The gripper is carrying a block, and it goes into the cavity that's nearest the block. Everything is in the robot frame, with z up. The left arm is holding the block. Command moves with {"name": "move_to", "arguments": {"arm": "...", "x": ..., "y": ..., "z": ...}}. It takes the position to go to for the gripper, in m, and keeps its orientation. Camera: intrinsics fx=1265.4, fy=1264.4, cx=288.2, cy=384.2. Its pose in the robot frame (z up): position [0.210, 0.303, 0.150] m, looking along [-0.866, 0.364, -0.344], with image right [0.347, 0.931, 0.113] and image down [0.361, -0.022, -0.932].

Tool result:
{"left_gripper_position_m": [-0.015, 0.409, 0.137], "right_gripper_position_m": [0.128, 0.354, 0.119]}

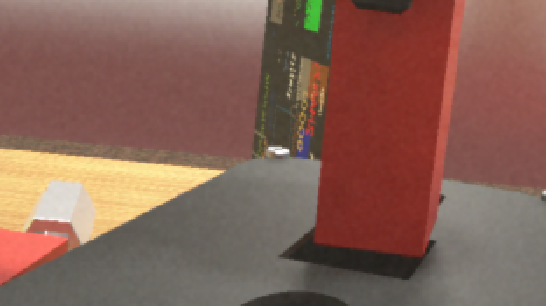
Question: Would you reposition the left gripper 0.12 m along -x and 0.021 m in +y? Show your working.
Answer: Now at [-0.015, 0.409, 0.137]
Move by [-0.120, 0.021, 0.000]
x: -0.015 - 0.120 = -0.135
y: 0.409 + 0.021 = 0.430
z: 0.137 + 0.000 = 0.137
Final answer: {"name": "move_to", "arguments": {"arm": "left", "x": -0.135, "y": 0.430, "z": 0.137}}
